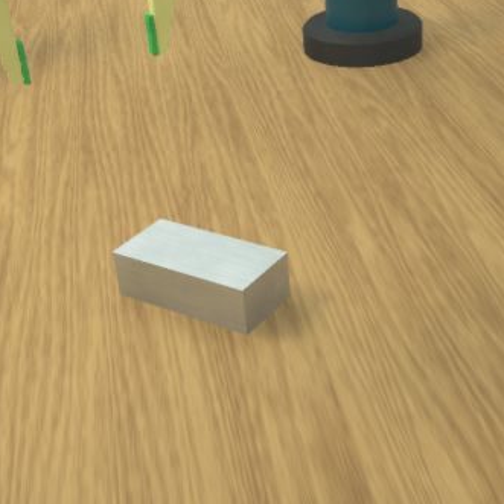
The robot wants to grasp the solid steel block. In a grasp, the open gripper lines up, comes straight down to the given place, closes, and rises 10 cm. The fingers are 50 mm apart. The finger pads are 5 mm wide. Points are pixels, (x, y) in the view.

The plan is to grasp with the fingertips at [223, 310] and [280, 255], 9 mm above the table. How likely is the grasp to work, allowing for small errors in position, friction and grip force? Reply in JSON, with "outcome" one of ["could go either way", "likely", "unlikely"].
{"outcome": "could go either way"}
